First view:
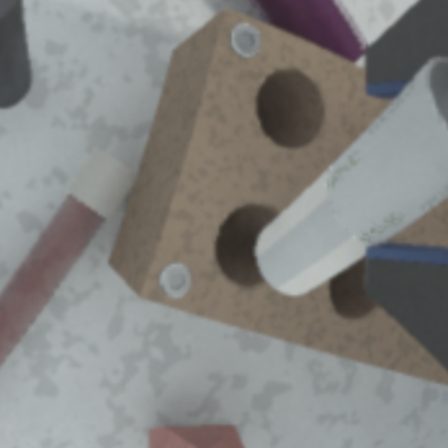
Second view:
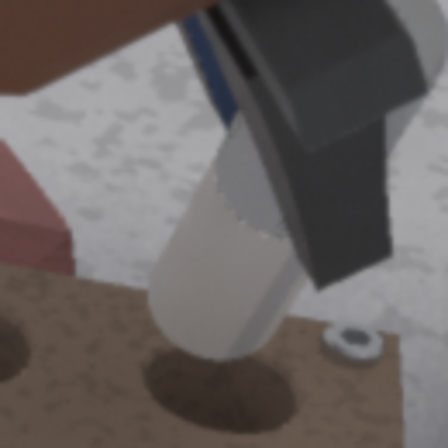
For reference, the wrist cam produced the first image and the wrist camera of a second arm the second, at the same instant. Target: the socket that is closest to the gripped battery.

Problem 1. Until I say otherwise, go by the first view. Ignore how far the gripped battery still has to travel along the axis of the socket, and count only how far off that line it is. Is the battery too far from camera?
Yes
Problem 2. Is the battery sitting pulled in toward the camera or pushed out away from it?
Pushed out away from the camera, 3 mm.
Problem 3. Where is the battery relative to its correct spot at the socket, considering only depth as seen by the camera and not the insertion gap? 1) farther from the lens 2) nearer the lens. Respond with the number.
1
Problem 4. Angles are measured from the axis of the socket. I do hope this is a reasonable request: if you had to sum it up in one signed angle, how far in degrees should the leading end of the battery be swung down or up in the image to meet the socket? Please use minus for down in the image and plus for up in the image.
+28°
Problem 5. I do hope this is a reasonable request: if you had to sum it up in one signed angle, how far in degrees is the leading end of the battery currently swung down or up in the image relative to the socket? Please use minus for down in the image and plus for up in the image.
-28°
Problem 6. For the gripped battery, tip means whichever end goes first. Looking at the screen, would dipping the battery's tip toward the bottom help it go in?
No
